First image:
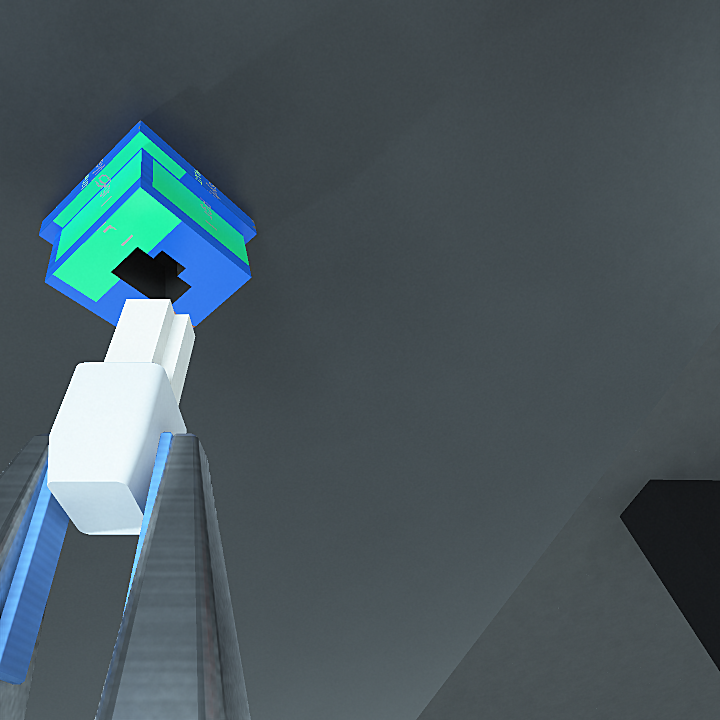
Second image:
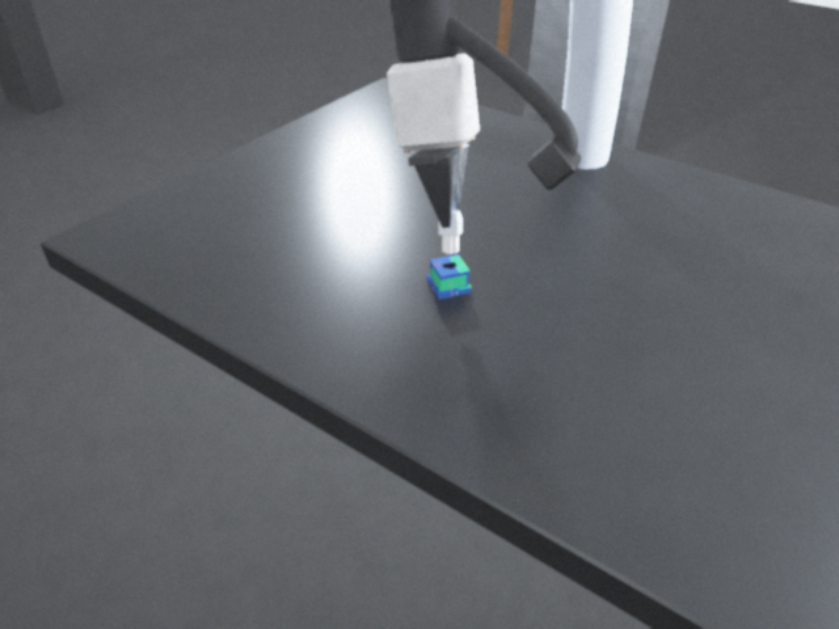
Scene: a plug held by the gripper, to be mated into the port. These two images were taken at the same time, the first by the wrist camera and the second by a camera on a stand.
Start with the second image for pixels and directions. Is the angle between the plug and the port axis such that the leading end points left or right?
Right
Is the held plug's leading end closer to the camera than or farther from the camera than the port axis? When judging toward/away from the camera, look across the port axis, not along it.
Closer
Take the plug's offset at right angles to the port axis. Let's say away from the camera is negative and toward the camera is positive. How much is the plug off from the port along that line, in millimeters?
+1.1 mm
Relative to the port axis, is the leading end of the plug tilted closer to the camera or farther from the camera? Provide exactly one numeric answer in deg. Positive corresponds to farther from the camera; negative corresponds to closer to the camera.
-15
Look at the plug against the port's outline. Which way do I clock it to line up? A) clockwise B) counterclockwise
B
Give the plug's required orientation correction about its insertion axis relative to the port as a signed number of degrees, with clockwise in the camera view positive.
-37°
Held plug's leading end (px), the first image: [157, 324]
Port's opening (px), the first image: [152, 279]
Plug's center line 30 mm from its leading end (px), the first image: [108, 489]
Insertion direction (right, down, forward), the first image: [-0.24, -0.64, 0.73]
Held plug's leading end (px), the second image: [450, 251]
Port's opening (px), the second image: [449, 265]
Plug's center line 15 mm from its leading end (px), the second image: [450, 233]
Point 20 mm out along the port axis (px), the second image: [450, 244]
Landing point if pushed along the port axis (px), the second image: [449, 266]
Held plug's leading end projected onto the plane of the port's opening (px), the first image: [157, 276]
